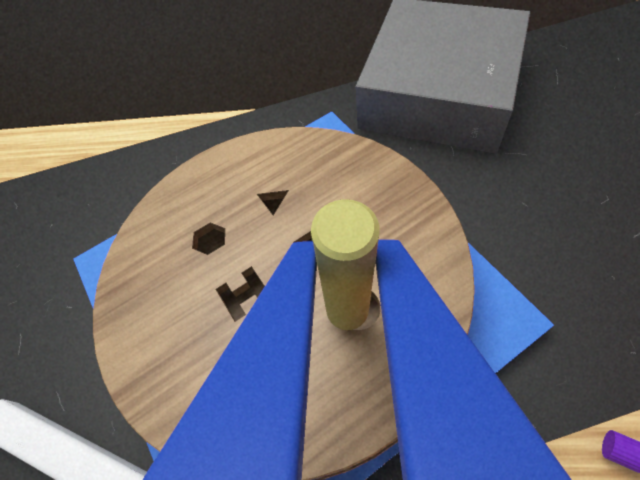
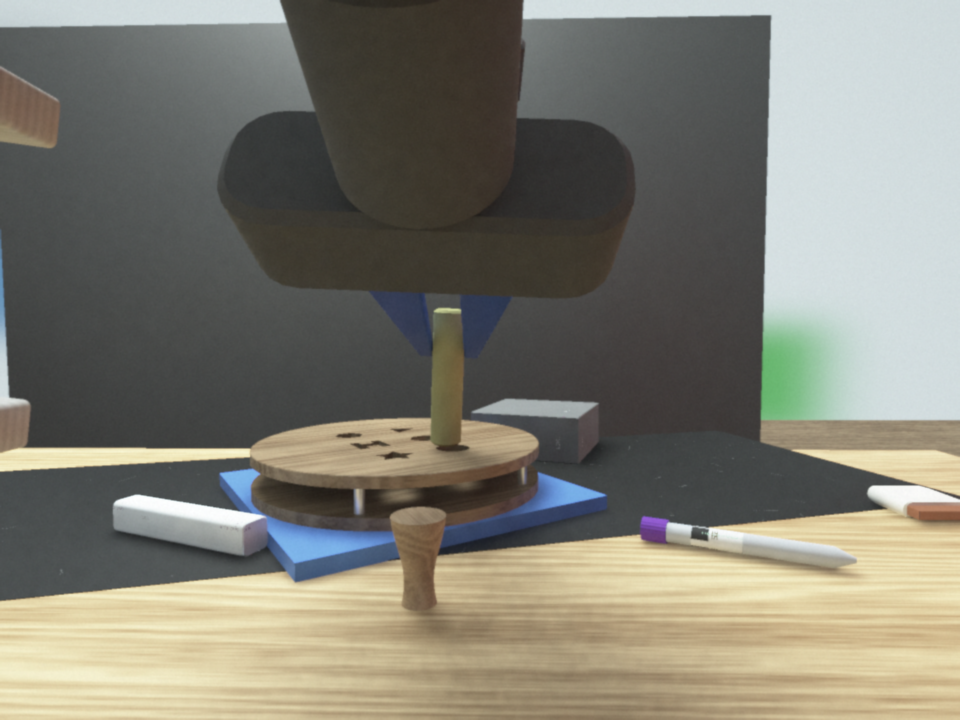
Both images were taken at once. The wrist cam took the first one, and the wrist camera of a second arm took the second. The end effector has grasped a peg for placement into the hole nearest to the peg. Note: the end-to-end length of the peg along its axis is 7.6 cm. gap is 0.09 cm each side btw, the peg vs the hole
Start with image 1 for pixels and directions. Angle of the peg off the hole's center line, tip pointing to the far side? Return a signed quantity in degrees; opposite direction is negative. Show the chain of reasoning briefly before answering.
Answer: Tip at x=347, y=309
50 mm back along its center line: x=346, y=264
If it were straight, that would be at x=338, y=252
The difference has a component of 12.2 px to the near side
At about 2.91 px/mm, that's 12.2 / 2.91 = 4.2 mm
Its top leans asin(4.2 / 50) = 5° that way, so its tip points to the far side
So: +5

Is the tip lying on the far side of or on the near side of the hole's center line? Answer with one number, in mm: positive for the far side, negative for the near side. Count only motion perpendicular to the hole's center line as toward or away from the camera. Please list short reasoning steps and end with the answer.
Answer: Image 1: tip at x=347, y=309, hole at x=357, y=307
Image 2: tip at x=445, y=443, hole at x=452, y=447
Let g be the gap along the axis, d the offset away from image 1's camera, and s the offset to the right in image 1
s ≈ -4.2 mm
In image 1 it looks -0.6 mm out along the axis: 0.35 g + 0.94 d + 0.03 s = -0.6
In image 2 it looks 2.8 mm out along the axis: 0.98 g + 0.2 d = 2.8
Solving: g = 3.2 mm, d = -1.7 mm
So: -1.7

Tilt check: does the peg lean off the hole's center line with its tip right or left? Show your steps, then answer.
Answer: Tip at x=347, y=309
50 mm back along its center line: x=346, y=264
If it were straight, that would be at x=338, y=252
The difference has a component of 6.0 px right
At about 3.26 px/mm, that's 6.0 / 3.26 = 1.8 mm
Its top leans asin(1.8 / 50) = 2° that way, so its tip points left
So: left

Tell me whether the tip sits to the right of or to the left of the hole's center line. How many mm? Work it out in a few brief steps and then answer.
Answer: Tip at x=347, y=309, hole at x=357, y=307
Gap along the axis ≈ 3.2 mm
Pushed straight in, it lands at x=347, y=312
Its miss has a component of 10.0 px left
Scale that way ≈ 2.41 px/mm
Offset = 10.0 / 2.41 = 4.1 mm
So: left, 4.1 mm
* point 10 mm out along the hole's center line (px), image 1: x=356, y=298
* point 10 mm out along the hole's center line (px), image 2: x=452, y=430
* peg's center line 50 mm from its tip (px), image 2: x=448, y=355
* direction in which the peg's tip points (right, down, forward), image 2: [-0.04, 0.99, 0.14]
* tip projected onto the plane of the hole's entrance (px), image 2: x=445, y=448
